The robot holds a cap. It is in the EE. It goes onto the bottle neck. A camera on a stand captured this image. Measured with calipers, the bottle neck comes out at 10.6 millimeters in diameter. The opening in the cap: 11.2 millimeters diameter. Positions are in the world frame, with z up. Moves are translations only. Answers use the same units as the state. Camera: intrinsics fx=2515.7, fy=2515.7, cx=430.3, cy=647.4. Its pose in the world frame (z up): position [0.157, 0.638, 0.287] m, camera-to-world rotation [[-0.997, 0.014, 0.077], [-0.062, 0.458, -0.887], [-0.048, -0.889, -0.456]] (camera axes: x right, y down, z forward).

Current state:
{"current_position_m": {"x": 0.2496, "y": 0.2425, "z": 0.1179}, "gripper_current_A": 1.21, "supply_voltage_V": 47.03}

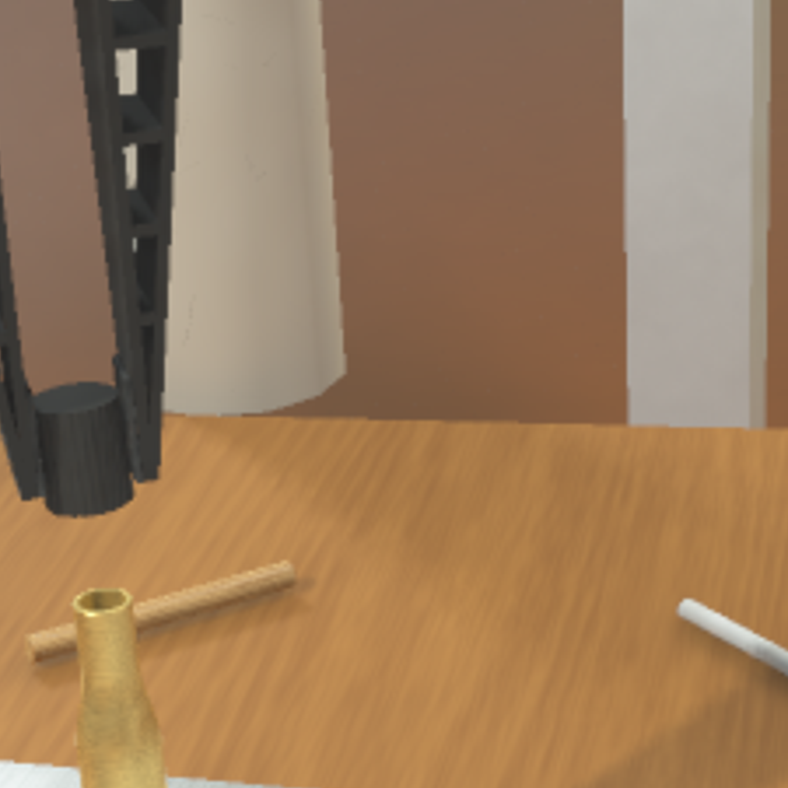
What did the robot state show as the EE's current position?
{"x": 0.2496, "y": 0.2425, "z": 0.1179}
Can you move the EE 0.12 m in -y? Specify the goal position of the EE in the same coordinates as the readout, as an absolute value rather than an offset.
{"x": 0.2496, "y": 0.1225, "z": 0.1179}
